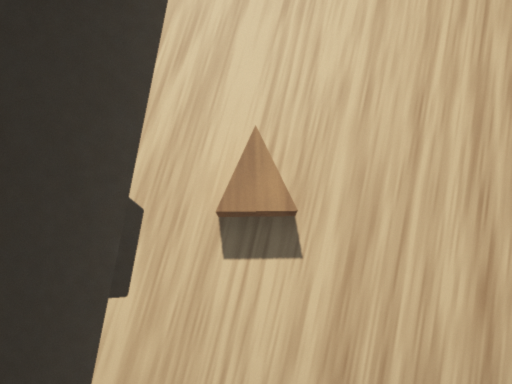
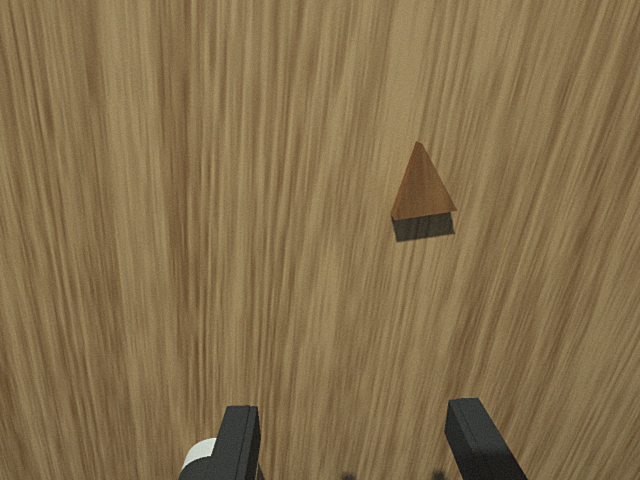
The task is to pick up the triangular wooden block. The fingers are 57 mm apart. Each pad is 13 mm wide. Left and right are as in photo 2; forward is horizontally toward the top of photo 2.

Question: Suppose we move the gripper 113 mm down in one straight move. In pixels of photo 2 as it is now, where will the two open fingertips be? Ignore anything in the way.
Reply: (284, 264) and (380, 261)

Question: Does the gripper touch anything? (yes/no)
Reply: no

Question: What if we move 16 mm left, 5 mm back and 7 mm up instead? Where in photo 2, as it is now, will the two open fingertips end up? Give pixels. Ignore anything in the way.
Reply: (200, 454) and (396, 448)

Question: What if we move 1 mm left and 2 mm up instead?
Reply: (256, 427) and (445, 420)

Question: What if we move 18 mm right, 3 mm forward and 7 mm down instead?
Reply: (319, 397) and (496, 391)
